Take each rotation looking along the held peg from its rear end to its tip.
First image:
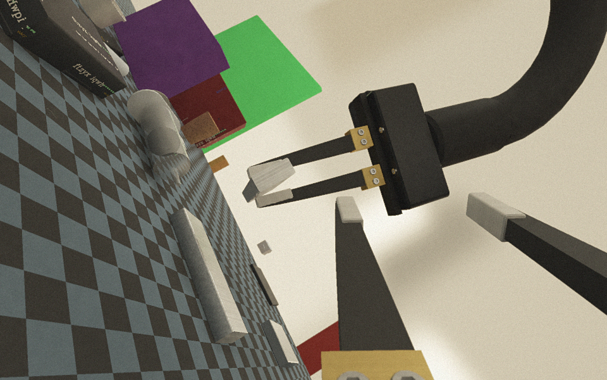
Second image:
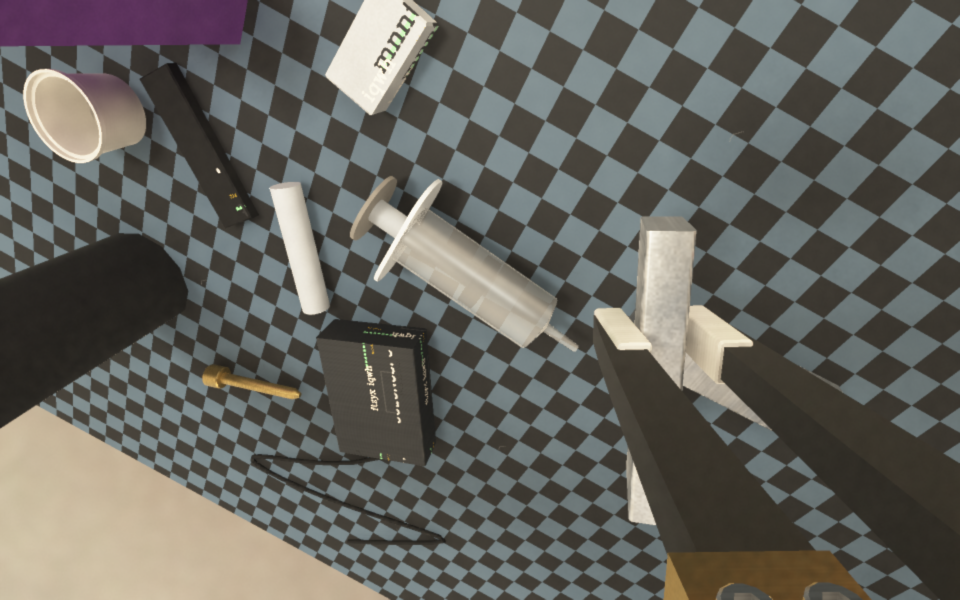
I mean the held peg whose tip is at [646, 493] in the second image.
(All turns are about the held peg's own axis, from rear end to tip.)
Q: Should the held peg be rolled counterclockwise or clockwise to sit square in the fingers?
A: counterclockwise
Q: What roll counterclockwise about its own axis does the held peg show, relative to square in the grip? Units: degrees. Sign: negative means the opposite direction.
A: -13
